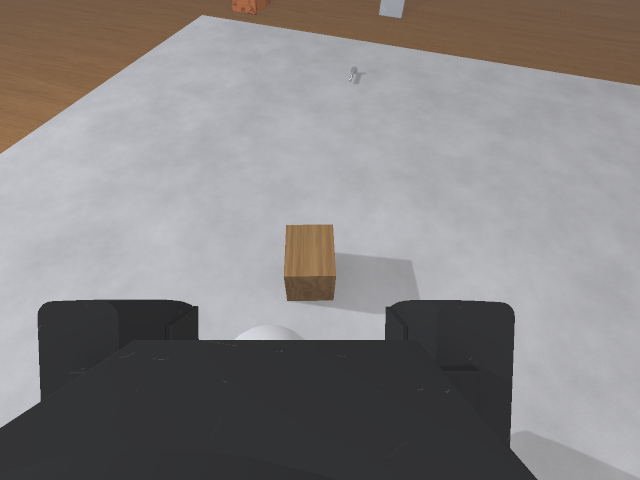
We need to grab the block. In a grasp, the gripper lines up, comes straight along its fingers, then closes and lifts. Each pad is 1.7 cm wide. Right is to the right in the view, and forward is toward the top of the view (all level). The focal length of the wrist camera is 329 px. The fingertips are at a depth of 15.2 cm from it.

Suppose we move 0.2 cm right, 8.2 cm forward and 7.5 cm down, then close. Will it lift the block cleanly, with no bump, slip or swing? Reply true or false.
true

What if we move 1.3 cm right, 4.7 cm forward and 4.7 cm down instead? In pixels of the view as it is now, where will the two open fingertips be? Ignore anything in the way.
(254, 284) and (384, 284)

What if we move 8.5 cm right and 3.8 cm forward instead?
(374, 257) and (534, 257)

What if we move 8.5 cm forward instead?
(229, 192) and (368, 193)

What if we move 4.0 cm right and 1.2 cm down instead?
(287, 334) and (461, 334)
